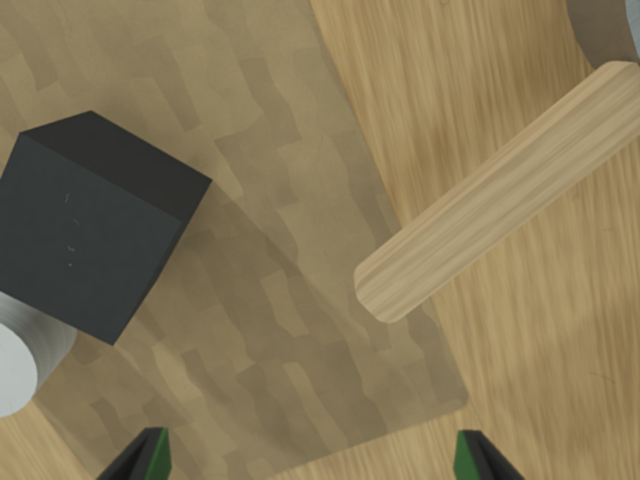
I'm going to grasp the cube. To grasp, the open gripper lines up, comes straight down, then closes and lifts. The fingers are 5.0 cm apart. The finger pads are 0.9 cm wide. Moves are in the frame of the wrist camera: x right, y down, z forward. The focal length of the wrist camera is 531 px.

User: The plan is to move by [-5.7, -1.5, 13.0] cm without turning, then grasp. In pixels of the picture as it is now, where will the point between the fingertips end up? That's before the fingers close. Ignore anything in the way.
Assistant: [180, 291]

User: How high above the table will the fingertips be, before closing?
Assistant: 3.0 cm

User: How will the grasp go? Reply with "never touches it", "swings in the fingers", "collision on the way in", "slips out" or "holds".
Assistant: collision on the way in

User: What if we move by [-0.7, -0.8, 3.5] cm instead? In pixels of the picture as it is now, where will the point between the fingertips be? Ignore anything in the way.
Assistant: [285, 356]

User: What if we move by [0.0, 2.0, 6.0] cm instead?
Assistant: [315, 434]

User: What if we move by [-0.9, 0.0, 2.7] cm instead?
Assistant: [277, 401]
